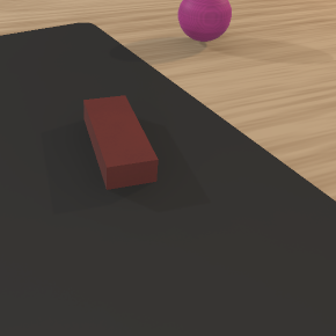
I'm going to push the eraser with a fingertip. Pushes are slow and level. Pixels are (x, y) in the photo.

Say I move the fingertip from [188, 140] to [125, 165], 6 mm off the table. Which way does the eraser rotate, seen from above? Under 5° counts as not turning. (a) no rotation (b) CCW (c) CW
c
